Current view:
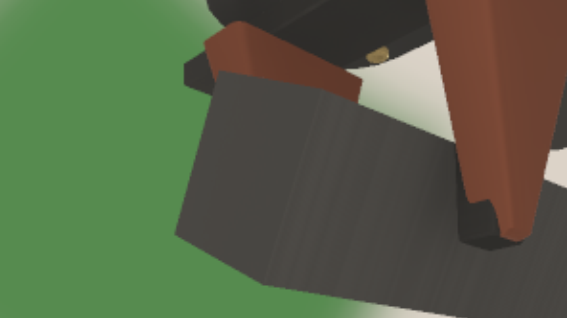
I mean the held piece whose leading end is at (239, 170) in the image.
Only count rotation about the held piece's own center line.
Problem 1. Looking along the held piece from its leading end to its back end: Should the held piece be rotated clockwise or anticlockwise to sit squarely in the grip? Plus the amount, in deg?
anticlockwise, 27°
